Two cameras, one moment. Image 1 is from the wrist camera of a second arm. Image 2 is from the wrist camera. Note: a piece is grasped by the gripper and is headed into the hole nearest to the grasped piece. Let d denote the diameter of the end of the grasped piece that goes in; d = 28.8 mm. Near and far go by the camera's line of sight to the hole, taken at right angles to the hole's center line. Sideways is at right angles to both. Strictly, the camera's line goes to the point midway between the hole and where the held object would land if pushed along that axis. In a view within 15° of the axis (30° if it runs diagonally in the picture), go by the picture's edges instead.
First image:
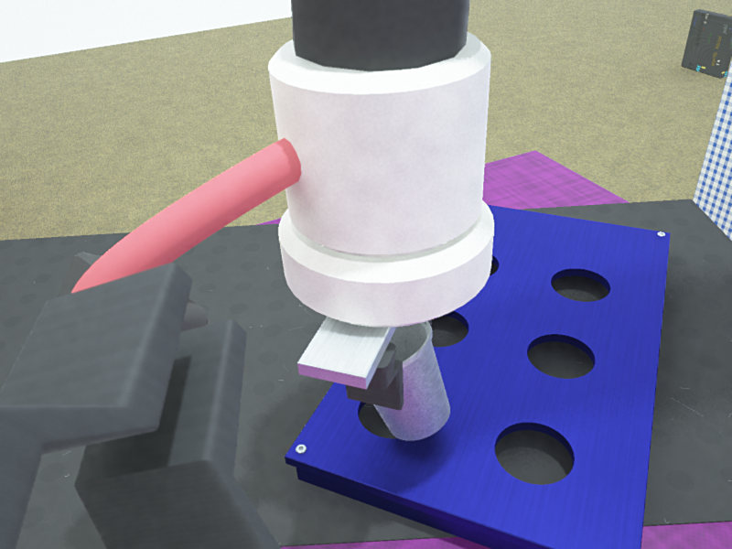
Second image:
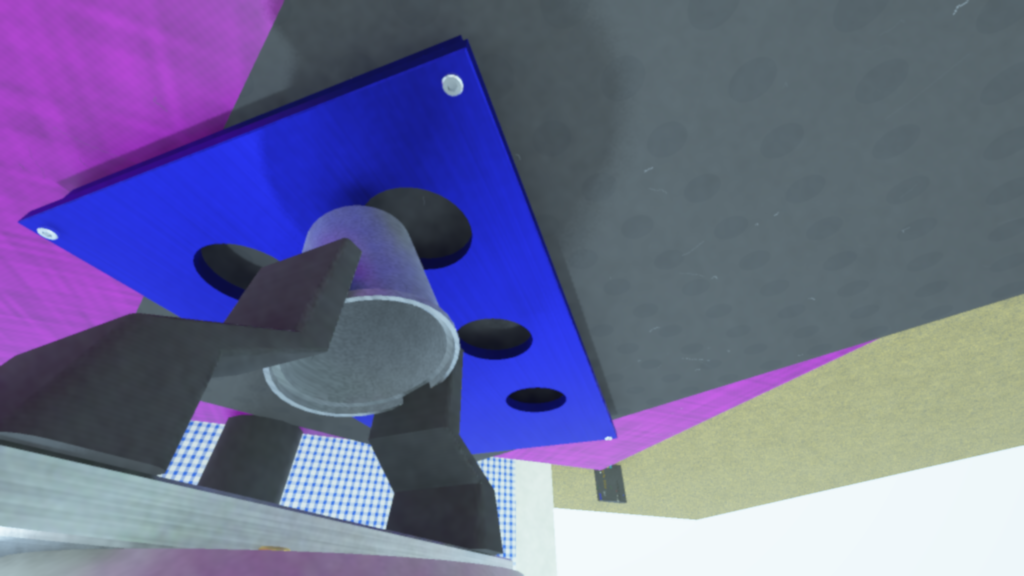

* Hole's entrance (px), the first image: [393, 410]
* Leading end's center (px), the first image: [419, 416]
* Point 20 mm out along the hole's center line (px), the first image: [392, 379]
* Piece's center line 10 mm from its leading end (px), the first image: [411, 399]
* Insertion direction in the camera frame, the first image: [0.05, 0.82, 0.57]
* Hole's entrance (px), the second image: [417, 233]
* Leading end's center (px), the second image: [360, 249]
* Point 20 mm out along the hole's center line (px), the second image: [406, 283]
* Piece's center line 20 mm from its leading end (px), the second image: [364, 294]
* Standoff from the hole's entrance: 6.9 mm
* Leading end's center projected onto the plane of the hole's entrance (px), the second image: [366, 233]
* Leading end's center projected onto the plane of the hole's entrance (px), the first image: [419, 427]
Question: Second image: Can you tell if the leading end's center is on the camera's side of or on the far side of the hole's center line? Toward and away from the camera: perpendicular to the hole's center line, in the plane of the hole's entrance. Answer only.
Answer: Far side
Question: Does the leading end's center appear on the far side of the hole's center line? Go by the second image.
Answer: Yes
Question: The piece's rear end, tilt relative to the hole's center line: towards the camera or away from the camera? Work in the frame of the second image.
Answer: Towards
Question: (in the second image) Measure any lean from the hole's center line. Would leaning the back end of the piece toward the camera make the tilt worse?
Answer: Yes
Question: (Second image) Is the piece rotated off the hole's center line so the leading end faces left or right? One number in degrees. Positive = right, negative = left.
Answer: -14
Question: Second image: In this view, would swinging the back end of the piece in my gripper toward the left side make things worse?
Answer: No
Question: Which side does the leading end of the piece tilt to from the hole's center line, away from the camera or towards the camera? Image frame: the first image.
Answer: Towards
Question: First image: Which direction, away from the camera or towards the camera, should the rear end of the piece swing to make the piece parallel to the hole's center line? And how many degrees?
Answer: 7° towards
